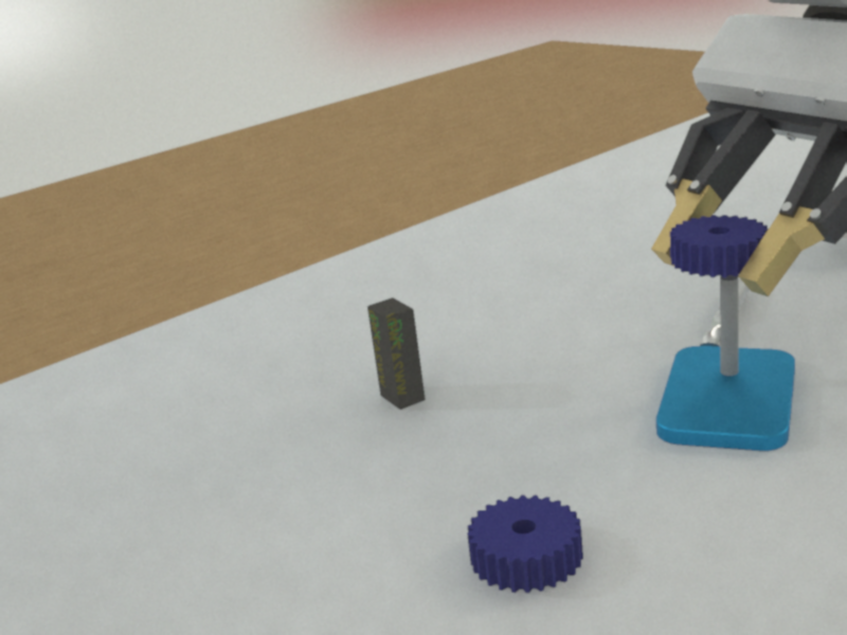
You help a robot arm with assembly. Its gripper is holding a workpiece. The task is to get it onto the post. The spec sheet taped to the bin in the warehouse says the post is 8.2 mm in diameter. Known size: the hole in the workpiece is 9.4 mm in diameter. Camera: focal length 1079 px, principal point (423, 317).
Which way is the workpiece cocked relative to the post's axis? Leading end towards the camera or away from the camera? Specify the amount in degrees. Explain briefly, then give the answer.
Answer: Leading end at (719, 259)
10 mm back along its center line: (719, 239)
If it were straight, that would be at (719, 239)
The difference has a component of 0.0 px towards the camera
At about 0.77 px/mm, that's 0.0 / 0.77 = 0.0 mm
Its upper end leans asin(0.0 / 10) = 0° that way
So: 0°
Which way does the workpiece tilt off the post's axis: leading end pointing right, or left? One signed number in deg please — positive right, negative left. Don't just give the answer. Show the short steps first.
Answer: Leading end at (719, 259)
10 mm back along its center line: (719, 239)
If it were straight, that would be at (719, 239)
The difference has a component of 0.0 px right
At about 2.27 px/mm, that's 0.0 / 2.27 = 0.0 mm
Its upper end leans asin(0.0 / 10) = 0° that way
So: 0
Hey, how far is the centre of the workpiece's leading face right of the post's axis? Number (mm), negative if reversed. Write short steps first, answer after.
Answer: Leading end at (719, 259), post at (729, 277)
Gap along the axis ≈ 9.1 mm
Pushed straight on, it lands at (719, 277)
Its miss has a component of 9.8 px left
Scale that way ≈ 2.24 px/mm
Offset = 9.8 / 2.24 = 4.4 mm
So: -4.4
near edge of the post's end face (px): (729, 280)
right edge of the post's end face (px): (738, 277)
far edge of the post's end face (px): (729, 274)
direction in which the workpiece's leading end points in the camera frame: [0.12, 0.91, 0.40]
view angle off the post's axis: 67°
